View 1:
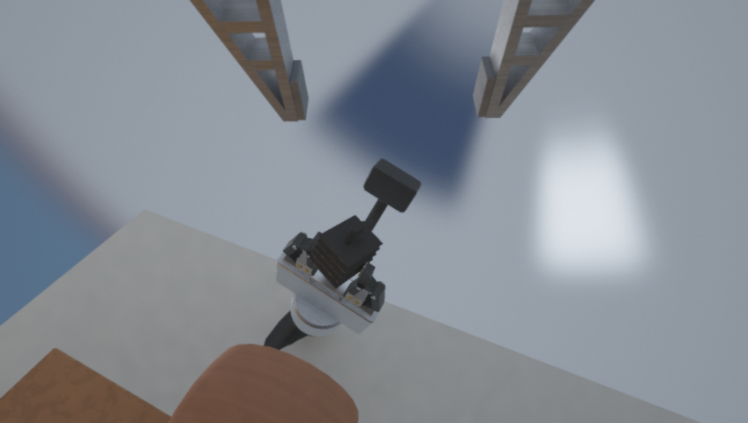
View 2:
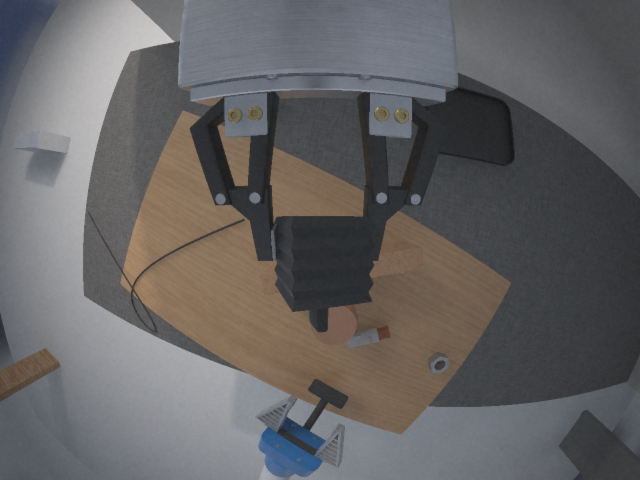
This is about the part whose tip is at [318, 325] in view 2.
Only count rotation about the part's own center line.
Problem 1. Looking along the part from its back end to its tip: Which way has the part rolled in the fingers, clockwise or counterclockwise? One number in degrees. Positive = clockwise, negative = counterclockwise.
-18.4
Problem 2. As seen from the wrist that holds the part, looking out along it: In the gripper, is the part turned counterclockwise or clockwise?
Counterclockwise
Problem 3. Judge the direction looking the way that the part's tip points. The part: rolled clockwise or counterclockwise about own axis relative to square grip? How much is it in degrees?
Counterclockwise, 18.4°
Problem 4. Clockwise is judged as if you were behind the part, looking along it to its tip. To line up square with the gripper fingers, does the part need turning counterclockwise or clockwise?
Clockwise
